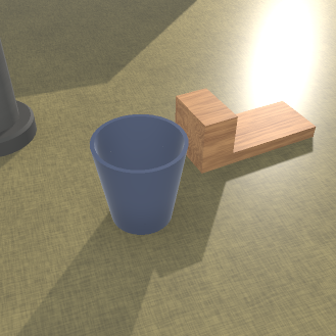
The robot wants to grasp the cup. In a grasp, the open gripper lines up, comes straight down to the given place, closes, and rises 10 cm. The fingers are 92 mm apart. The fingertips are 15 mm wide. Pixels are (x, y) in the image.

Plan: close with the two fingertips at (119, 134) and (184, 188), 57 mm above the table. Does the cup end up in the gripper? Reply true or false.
true
